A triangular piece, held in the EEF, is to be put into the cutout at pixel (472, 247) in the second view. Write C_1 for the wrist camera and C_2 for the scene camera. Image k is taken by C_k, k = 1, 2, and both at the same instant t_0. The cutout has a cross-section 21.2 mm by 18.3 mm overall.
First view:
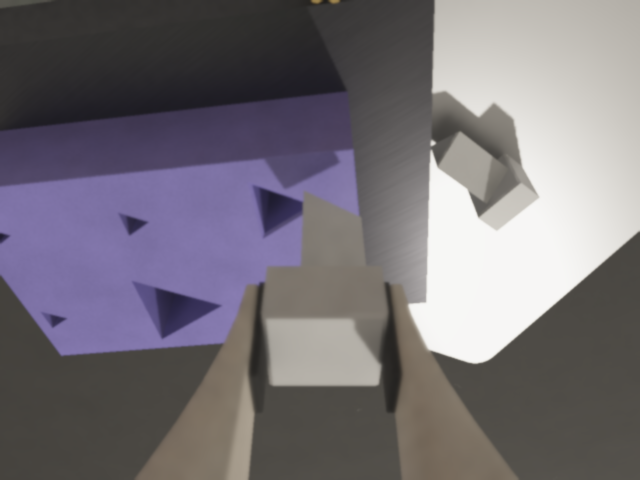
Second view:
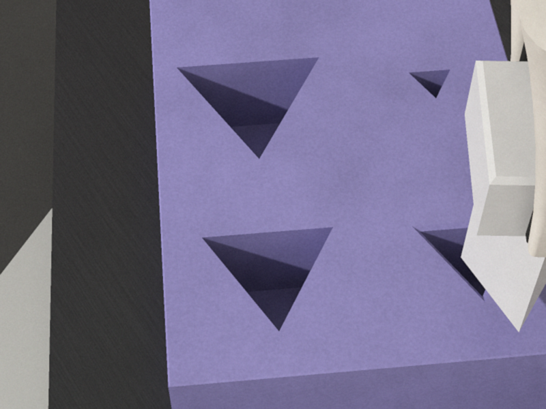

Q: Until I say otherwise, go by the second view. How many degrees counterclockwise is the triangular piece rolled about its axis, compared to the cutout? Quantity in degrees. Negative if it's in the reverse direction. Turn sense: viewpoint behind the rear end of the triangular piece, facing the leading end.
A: -6.9
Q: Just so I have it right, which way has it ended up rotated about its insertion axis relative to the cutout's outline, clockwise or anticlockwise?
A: Clockwise
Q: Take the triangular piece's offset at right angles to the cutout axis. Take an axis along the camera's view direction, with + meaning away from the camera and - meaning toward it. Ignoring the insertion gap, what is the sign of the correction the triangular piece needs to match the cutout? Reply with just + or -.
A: +
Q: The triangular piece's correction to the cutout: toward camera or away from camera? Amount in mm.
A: Away from camera, 13.4 mm.
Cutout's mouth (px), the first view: [275, 209]
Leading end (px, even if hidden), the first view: [323, 215]
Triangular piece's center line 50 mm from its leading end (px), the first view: [324, 343]
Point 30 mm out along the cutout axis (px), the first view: [269, 272]
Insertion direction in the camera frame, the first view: [0.00, -0.65, 0.76]
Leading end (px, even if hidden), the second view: [512, 284]
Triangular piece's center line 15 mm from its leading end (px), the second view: [525, 243]
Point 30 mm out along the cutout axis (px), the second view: [492, 164]
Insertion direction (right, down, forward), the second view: [0.00, 0.59, 0.81]
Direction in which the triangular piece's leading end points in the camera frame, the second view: [0.00, 0.59, 0.81]
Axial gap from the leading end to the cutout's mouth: 10.3 mm
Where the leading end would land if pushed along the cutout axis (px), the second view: [504, 309]
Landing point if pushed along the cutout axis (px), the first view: [323, 196]
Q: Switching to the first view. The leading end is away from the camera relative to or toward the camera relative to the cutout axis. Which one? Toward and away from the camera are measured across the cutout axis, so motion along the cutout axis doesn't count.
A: Toward
